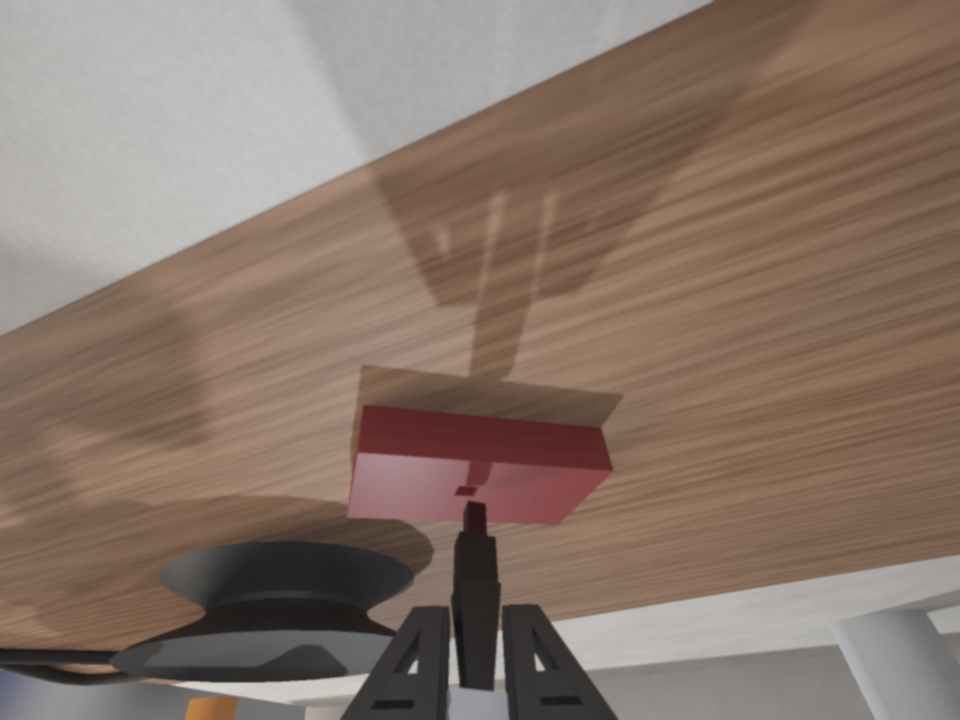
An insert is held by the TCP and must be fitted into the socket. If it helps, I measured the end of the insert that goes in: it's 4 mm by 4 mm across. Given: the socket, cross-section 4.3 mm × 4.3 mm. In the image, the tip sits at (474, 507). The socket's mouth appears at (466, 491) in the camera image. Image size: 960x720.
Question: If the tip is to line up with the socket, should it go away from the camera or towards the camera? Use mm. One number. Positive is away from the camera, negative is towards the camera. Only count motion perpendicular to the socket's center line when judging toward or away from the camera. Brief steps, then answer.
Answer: Tip at (474, 507), socket at (466, 491)
Gap along the axis ≈ 3.5 mm
Pushed straight in, it lands at (473, 491)
Its miss has a component of 0.8 px away from the camera
Scale that way ≈ 2.0 px/mm
Offset = 0.8 / 2.0 = 0.4 mm
Answer: -0.4
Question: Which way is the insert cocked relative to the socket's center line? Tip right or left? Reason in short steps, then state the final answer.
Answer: Tip at (474, 507)
30 mm back along its center line: (476, 662)
If it were straight, that would be at (486, 679)
The difference has a component of 8.7 px left
At about 6.16 px/mm, that's 8.7 / 6.16 = 1.4 mm
Its rear end leans asin(1.4 / 30) = 3° that way, so its tip points right
Answer: right
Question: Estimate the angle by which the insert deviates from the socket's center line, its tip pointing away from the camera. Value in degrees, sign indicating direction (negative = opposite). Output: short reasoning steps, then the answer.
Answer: If it were straight, the insert would be seen about 67° from end-on
It's seen about 50° from end-on
Its rear end leans 67 - 50 = 17° towards the camera, so its tip points away from the camera
Answer: 17
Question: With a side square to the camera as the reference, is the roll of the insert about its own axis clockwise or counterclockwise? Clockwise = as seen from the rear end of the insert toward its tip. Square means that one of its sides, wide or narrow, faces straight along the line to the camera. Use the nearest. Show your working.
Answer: Across its tip, its midline runs from (465, 505) to (483, 509)
Square to the camera, that would run from (465, 507) to (483, 507)
So it's rolled about 16° clockwise
Answer: clockwise
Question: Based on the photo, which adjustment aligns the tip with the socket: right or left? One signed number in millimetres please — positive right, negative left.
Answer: -1.4
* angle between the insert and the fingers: 0 degrees
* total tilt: 17 degrees
